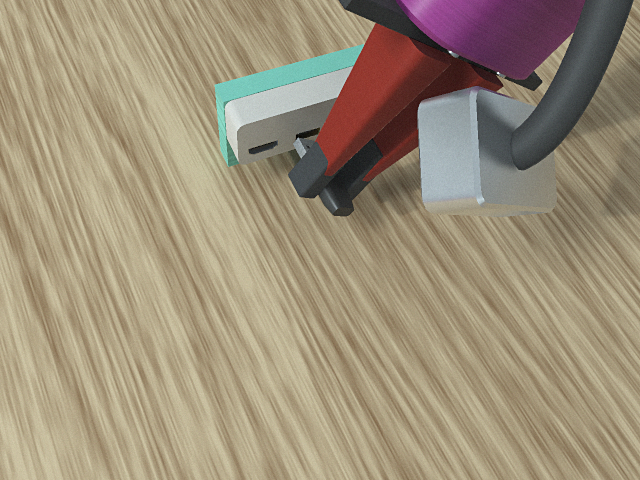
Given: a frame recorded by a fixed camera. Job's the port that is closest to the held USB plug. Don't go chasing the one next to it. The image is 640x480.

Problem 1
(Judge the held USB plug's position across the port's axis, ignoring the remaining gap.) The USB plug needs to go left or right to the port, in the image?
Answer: Right

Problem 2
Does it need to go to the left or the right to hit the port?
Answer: right

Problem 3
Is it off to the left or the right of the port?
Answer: left

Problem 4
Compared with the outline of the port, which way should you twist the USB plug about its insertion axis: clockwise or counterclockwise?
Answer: Twist it counterclockwise.

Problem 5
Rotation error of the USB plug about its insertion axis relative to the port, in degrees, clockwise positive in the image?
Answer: +35

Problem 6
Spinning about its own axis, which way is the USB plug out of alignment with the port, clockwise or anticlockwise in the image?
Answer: It's out clockwise.
